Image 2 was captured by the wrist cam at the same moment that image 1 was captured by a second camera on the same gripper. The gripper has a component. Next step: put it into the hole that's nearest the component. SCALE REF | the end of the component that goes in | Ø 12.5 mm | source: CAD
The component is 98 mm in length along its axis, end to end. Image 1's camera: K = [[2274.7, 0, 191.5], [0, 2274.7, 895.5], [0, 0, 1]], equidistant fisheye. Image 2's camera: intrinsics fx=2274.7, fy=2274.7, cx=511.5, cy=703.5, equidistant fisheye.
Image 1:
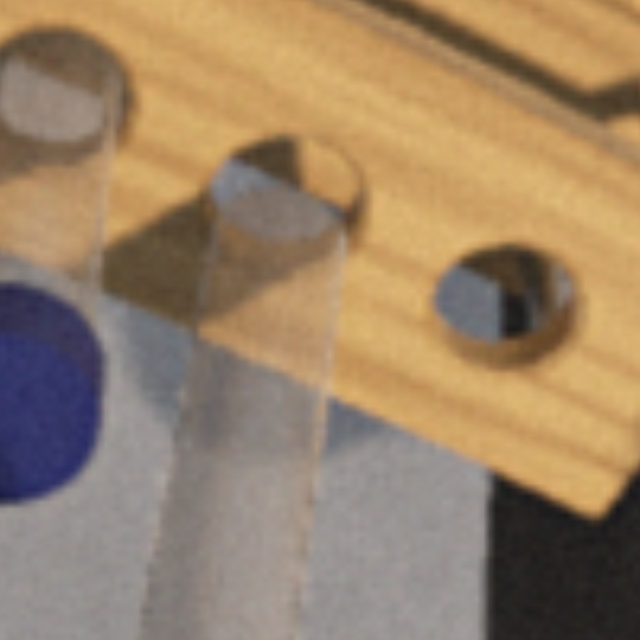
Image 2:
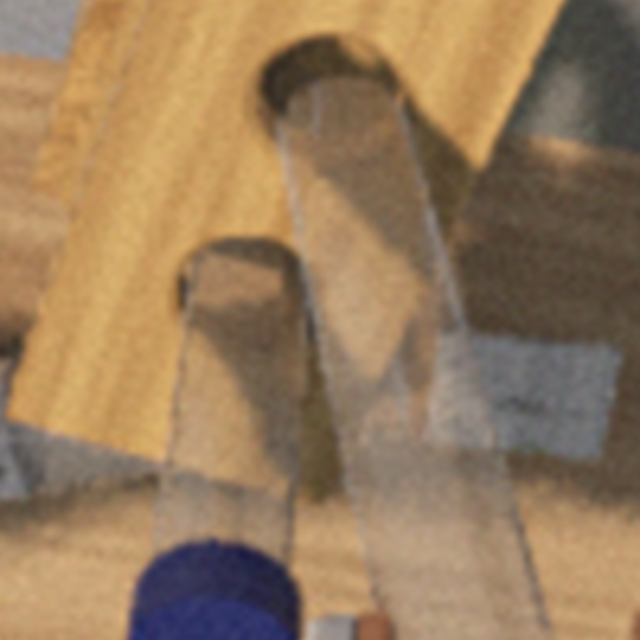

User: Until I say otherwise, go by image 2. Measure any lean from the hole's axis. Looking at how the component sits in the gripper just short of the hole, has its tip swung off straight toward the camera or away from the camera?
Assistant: Its tip has swung 4° toward the camera.
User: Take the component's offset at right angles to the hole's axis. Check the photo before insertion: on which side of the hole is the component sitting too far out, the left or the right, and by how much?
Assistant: The right, 1 mm
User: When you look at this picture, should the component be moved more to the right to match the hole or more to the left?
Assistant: left
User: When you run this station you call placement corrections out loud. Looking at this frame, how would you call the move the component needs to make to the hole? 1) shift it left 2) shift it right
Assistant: 1
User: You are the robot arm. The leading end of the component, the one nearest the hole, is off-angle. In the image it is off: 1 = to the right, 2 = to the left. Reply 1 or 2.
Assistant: 2
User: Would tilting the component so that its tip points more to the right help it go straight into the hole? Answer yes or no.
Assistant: yes
